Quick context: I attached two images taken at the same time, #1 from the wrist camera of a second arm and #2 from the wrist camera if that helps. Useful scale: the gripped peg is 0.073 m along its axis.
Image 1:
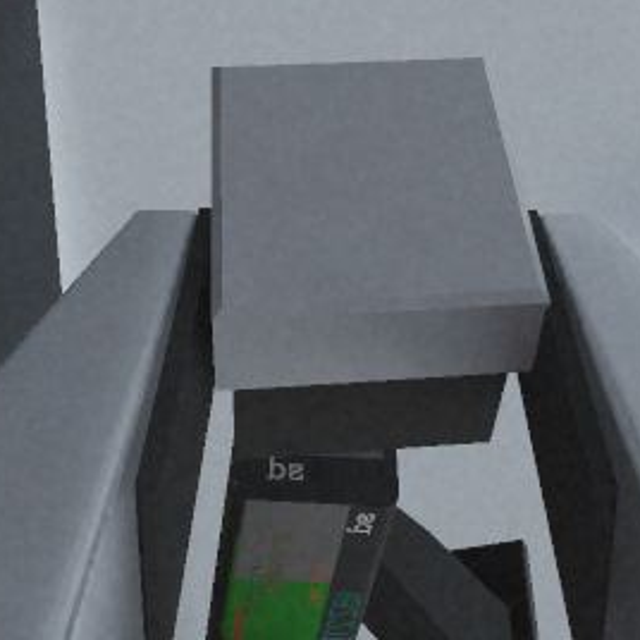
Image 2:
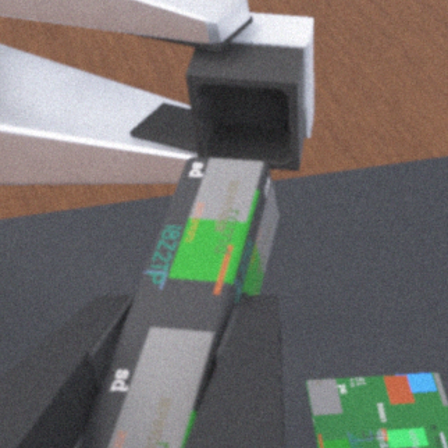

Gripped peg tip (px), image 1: (318, 426)
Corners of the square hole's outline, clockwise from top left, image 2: (196, 84), (288, 91), (290, 164), (206, 158)

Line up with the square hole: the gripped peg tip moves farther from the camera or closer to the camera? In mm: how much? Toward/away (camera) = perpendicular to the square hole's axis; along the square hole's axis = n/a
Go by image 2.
Closer, 3 mm

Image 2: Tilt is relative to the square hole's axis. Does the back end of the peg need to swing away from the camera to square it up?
No

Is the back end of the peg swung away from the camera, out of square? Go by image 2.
Yes
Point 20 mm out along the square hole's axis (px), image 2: (234, 176)

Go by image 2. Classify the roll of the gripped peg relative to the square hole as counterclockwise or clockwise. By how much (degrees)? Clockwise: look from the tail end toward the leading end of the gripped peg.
Counterclockwise, 4.4 deg
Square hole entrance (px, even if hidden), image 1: (351, 333)
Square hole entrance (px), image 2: (245, 126)
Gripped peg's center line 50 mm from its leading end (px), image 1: (277, 618)
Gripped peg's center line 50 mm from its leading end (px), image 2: (177, 370)

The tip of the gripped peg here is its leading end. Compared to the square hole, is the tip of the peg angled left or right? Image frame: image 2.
Right.

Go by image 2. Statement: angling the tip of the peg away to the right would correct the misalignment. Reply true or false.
false
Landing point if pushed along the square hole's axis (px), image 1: (323, 336)
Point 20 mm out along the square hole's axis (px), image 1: (344, 420)
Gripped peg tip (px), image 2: (234, 189)
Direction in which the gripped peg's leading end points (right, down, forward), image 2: [0.10, -0.82, 0.57]
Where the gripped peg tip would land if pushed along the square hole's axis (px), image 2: (246, 136)
